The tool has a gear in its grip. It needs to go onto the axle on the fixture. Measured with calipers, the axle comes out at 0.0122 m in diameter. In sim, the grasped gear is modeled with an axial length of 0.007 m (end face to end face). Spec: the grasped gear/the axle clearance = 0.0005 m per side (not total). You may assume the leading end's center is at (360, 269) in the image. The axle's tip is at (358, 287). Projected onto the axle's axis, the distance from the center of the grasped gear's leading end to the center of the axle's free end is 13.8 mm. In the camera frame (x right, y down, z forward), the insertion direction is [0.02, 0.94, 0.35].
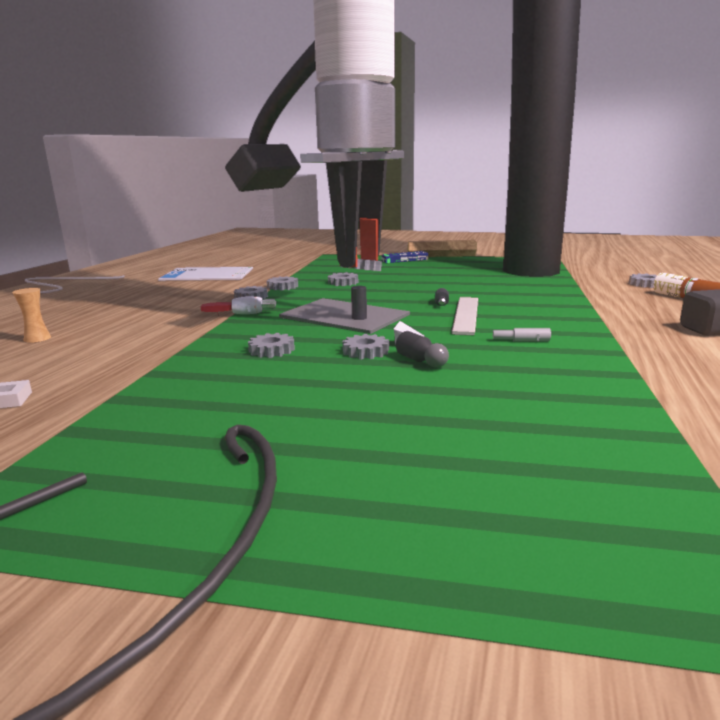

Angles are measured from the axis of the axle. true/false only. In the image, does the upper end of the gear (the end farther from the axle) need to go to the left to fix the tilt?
true
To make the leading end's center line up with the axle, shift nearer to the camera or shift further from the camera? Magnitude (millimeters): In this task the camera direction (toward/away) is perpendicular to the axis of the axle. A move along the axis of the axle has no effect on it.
Can't tell exactly from this view: somewhere between 5.0 mm nearer and 9.0 mm further. A closer look or another angle would help.
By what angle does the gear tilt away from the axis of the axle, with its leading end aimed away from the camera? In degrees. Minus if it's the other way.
-11
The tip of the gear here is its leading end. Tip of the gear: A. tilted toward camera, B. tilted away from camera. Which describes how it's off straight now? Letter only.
A
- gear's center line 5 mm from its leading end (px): (361, 262)
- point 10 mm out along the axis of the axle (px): (358, 274)
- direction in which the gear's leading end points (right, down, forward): [-0.09, 0.98, 0.16]
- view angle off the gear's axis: 90 degrees
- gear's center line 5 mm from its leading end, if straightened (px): (360, 262)
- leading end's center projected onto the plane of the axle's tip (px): (361, 286)
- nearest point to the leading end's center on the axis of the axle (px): (358, 269)
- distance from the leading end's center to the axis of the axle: 2.3 mm
